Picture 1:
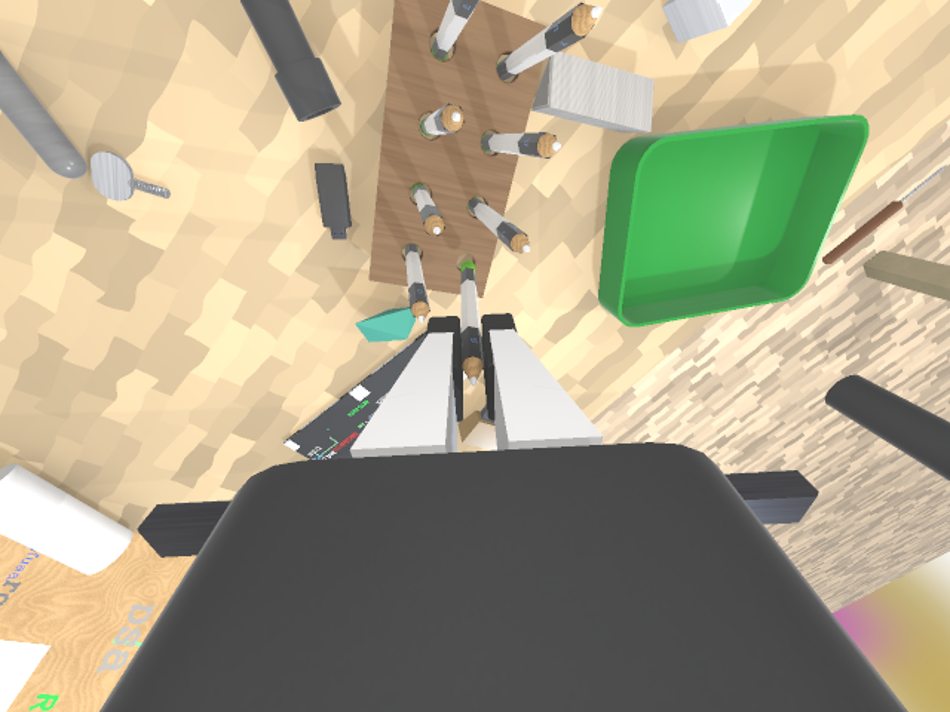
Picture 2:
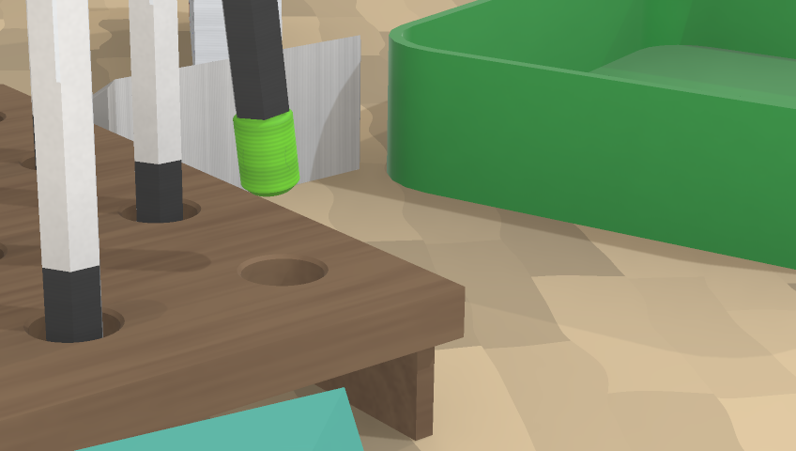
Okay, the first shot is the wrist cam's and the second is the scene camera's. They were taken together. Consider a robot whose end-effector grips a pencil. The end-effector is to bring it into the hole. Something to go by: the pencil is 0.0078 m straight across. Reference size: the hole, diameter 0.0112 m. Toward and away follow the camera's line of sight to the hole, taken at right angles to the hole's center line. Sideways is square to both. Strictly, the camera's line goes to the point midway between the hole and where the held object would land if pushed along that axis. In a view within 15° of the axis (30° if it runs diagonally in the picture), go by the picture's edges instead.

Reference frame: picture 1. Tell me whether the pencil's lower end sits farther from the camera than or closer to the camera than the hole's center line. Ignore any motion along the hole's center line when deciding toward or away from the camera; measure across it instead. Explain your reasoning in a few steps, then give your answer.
Picture 1: leading end at (467, 267), hole at (465, 263)
Picture 2: leading end at (271, 187), hole at (282, 269)
Let g be the gap along the axis, d the offset away from picture 1's camera, and s the offset to the right in picture 1
s ≈ 0.0 mm
In picture 1 it looks 2.3 mm out along the axis: 0.33 g + 0.95 d = 2.3
In picture 2 it looks 10.8 mm out along the axis: 0.94 g - 0.08 d + 0.34 s = 10.8
Solving: g = 11.4 mm, d = -1.5 mm
=> Closer
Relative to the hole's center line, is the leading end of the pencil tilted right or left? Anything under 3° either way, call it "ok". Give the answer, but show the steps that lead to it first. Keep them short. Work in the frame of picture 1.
Leading end at (467, 267)
50 mm back along its center line: (469, 302)
If it were straight, that would be at (486, 301)
The difference has a component of 15.7 px left
At about 2.28 px/mm, that's 15.7 / 2.28 = 6.9 mm
Its tail end leans asin(6.9 / 50) = 8° that way, so its leading end points right
=> Right
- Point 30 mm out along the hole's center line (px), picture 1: (475, 280)
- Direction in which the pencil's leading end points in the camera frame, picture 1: [-0.03, -0.52, 0.85]
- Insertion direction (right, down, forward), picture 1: [-0.18, -0.51, 0.84]
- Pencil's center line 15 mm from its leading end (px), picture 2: (258, 80)
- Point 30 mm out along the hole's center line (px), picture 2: (281, 49)
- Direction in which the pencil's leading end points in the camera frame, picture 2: [0.07, 0.90, 0.44]
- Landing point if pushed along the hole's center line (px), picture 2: (272, 268)
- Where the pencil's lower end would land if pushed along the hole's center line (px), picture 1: (464, 261)
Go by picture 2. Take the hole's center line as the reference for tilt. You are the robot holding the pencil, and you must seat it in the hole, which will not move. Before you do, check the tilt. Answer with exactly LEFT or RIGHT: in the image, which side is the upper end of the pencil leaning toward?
LEFT
